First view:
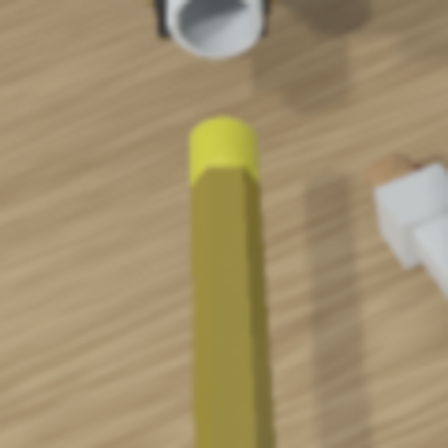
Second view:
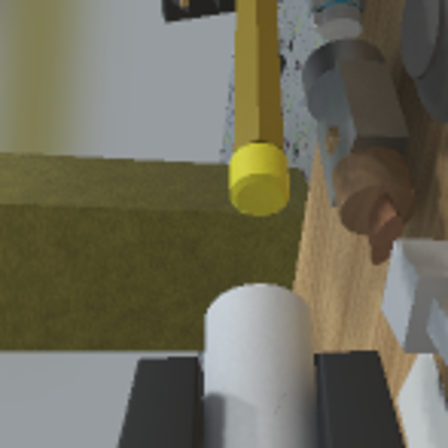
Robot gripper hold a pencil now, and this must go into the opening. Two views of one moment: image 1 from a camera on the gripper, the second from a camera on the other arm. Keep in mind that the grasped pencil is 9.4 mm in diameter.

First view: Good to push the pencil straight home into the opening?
Yes. It's lined up and straight, so slide it straight in.
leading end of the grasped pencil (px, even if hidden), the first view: (223, 137)
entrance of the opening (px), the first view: (216, 22)
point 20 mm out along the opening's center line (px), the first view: (218, 117)
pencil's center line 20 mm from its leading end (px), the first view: (227, 249)
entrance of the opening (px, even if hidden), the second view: (258, 316)
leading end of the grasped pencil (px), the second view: (259, 199)
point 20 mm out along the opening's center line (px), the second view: (256, 212)
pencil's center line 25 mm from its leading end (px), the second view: (258, 100)
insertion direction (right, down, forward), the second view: [0.06, 0.64, -0.77]
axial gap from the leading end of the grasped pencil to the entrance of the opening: 2.3 cm
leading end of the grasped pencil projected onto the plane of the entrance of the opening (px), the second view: (262, 319)
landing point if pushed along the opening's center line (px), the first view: (219, 25)

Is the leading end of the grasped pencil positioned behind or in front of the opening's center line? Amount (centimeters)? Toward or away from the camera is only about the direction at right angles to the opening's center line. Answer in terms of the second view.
0.1 cm behind

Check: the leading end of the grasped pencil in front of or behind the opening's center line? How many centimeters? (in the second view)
0.1 cm behind
